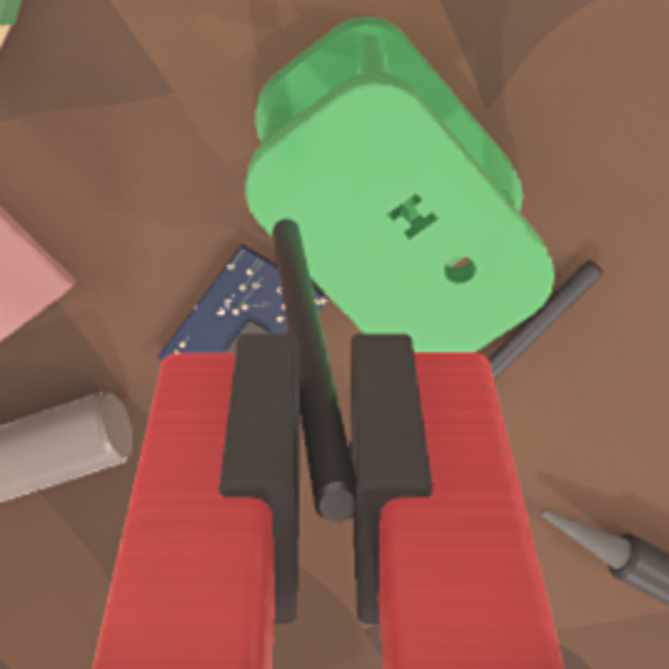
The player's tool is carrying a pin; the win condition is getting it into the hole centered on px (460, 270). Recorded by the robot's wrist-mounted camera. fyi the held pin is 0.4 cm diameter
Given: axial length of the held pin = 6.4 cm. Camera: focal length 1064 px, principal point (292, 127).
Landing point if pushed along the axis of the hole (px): (288, 190)
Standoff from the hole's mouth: 12.9 mm
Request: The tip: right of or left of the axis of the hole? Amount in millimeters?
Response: 25.4 mm left
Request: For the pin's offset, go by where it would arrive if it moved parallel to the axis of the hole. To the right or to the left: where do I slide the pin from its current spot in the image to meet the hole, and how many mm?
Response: To the right, 25.4 mm
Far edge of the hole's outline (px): (460, 283)
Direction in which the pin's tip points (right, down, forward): [-0.07, -0.27, 0.96]
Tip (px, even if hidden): (285, 230)
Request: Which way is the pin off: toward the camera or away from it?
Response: Toward the camera, 16.9 mm.
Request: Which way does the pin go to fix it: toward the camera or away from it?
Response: Away from the camera, 16.9 mm.
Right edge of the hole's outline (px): (476, 268)
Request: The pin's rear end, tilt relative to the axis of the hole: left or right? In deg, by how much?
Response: 6.4 degrees right
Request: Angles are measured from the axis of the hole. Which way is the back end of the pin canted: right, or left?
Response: It's canted right.
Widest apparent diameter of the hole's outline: 33 px
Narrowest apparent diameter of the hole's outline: 28 px
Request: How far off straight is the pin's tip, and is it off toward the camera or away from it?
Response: 6.7°, away from the camera
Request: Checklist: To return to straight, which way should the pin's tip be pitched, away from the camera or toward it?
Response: The tip should be pitched 6.7° toward the camera.
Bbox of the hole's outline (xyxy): [443, 255, 476, 283]
